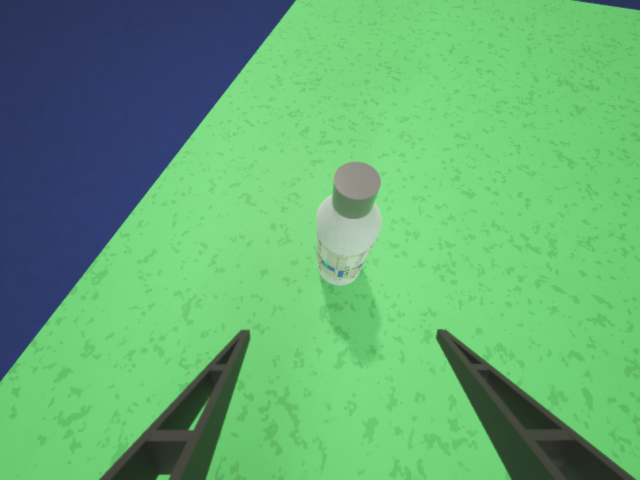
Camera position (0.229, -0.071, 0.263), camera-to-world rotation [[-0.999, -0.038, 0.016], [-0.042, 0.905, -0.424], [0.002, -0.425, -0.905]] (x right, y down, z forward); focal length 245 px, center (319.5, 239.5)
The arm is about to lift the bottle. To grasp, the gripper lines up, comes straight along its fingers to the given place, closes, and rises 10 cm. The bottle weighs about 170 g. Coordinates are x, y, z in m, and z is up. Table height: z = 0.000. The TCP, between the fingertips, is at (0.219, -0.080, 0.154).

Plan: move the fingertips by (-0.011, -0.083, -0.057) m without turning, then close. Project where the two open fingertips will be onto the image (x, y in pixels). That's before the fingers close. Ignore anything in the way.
(301, 226) and (402, 226)

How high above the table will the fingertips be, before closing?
0.097 m

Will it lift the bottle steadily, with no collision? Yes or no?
Yes

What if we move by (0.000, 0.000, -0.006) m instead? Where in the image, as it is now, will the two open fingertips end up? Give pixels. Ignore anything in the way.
(253, 335) and (430, 334)

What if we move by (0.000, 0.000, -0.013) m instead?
(257, 336) and (424, 335)

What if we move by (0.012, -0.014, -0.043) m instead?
(251, 314) and (381, 314)

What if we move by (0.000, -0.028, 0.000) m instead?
(260, 268) and (426, 268)
